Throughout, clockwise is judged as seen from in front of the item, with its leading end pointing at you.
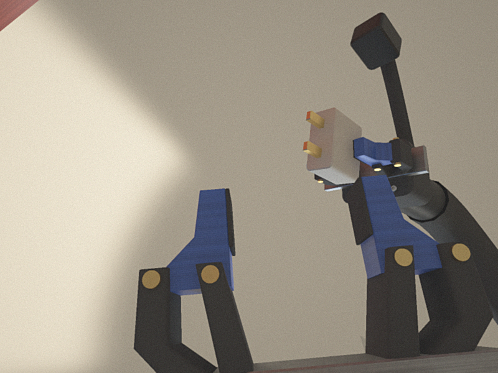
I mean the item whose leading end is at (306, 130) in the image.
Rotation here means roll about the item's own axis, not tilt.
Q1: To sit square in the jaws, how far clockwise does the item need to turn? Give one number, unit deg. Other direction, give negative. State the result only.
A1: -5.3
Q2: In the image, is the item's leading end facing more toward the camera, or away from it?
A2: toward
